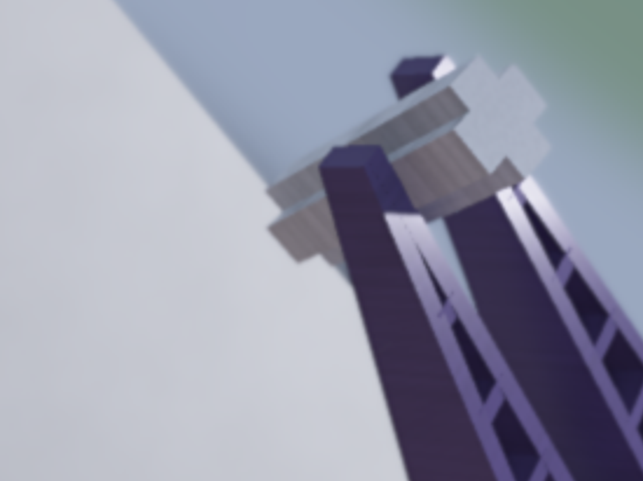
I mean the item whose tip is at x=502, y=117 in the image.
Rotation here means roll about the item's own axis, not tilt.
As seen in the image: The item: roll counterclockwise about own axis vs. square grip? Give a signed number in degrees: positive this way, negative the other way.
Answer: -5
